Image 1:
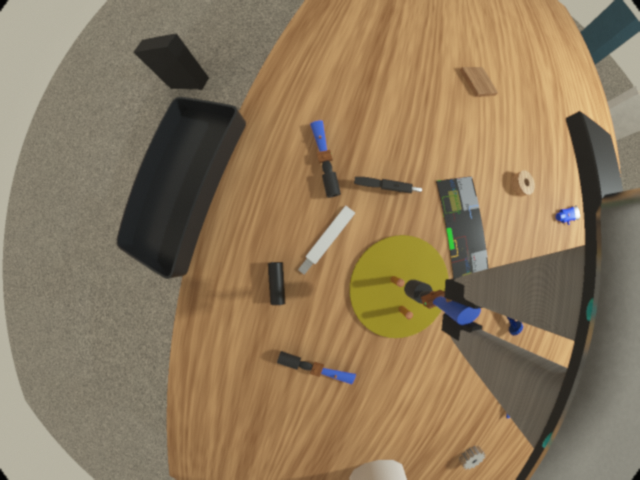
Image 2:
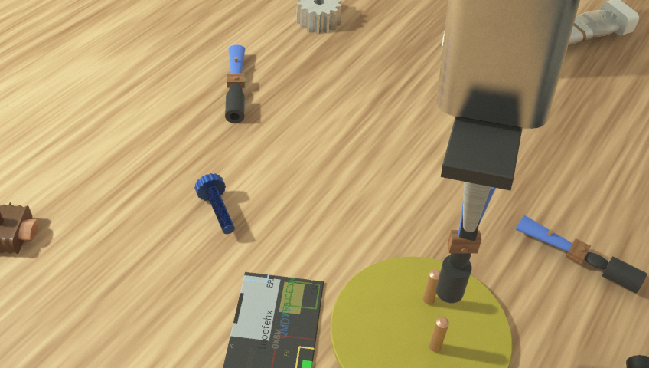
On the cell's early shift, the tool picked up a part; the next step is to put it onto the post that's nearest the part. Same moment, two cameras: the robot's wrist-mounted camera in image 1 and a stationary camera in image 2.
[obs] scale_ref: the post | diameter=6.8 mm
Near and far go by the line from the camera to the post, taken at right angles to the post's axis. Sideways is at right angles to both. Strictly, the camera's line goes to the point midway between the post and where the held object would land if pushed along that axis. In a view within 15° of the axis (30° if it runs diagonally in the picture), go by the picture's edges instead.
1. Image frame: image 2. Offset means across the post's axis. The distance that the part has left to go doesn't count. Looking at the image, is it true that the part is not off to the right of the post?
Yes
